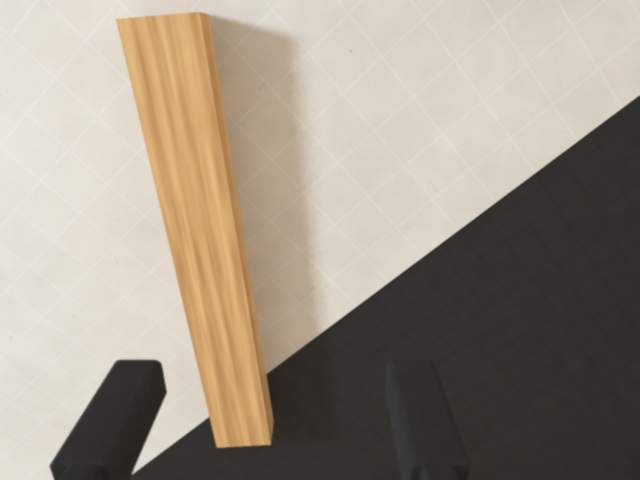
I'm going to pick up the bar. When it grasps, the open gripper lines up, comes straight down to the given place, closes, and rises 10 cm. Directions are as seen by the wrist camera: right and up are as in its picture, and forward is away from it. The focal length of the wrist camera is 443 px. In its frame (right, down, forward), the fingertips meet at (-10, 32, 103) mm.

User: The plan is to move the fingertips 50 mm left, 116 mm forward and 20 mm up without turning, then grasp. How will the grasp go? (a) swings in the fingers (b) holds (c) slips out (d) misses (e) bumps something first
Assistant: e

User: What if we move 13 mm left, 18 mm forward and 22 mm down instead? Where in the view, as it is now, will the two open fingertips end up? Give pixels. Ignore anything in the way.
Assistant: (139, 438) and (327, 437)

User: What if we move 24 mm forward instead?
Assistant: (194, 350) and (373, 350)

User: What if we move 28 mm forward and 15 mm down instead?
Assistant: (198, 398) and (371, 397)

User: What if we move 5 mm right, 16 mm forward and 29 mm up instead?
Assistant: (205, 249) and (396, 249)
